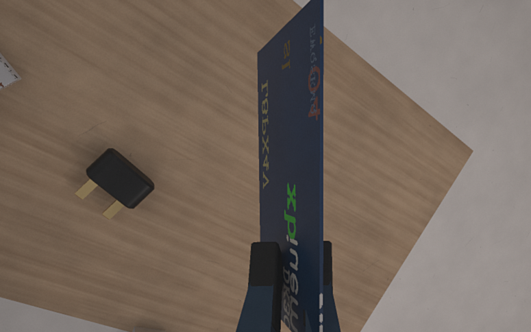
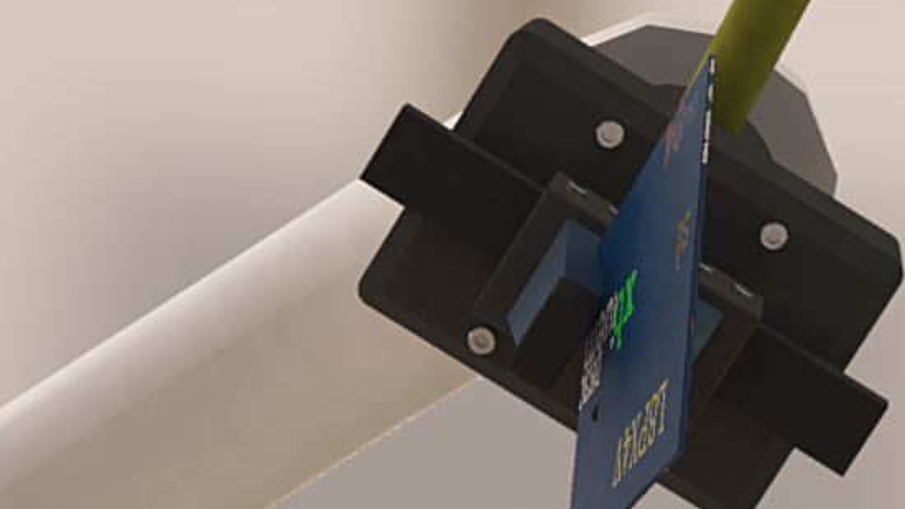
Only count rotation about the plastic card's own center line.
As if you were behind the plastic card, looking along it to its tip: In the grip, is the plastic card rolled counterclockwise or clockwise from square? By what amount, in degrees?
25 deg clockwise
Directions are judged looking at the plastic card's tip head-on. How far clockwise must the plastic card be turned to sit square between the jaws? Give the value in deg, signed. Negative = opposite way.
25
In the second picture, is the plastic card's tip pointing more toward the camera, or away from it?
toward
